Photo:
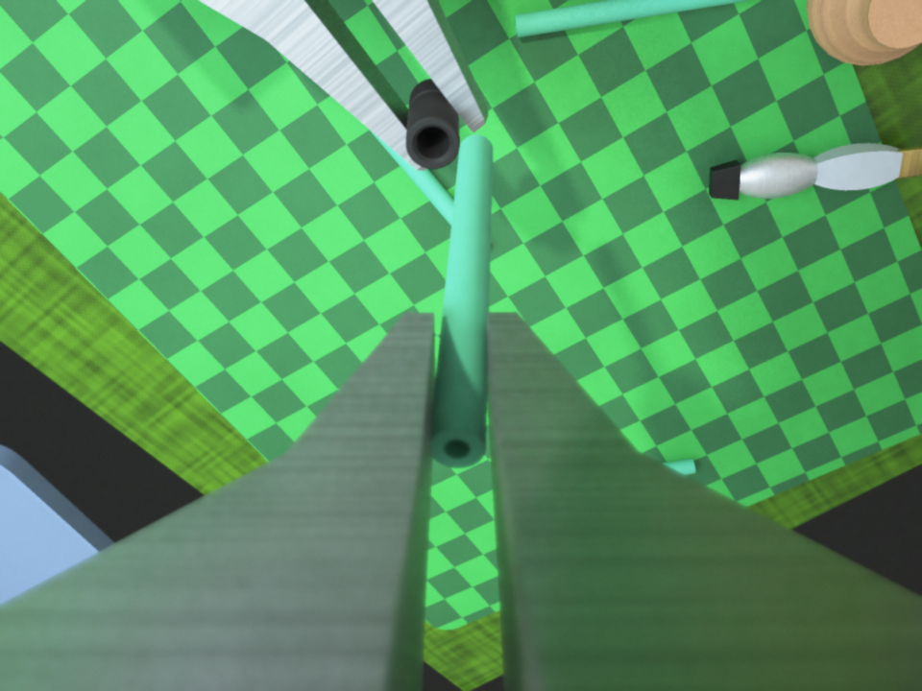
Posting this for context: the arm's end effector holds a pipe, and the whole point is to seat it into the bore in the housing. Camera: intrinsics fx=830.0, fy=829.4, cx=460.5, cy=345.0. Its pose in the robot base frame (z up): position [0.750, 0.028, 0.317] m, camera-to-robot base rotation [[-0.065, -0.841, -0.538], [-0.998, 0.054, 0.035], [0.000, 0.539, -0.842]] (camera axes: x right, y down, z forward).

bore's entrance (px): (432, 144)
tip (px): (476, 150)
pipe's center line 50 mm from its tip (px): (468, 267)
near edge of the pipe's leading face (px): (476, 134)
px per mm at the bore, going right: 4.2
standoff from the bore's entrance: 10.2 mm
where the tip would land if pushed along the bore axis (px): (474, 133)
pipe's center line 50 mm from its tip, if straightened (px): (486, 260)
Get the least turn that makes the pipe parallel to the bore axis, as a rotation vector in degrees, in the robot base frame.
[4, 2, 0]
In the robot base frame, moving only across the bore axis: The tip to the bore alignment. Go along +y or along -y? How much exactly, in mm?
+y, 10.1 mm
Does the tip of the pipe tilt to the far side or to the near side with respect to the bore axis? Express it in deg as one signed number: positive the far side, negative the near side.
-2
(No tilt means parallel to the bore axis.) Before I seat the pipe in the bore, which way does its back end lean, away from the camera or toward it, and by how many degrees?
Away from the camera, by 2 degrees.
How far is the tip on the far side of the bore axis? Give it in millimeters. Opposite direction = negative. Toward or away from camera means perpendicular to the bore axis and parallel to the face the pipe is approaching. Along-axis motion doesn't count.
-2.2
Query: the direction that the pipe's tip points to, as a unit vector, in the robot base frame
[0.08, -0.05, -1.00]
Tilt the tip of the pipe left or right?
Left
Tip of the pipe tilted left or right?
Right
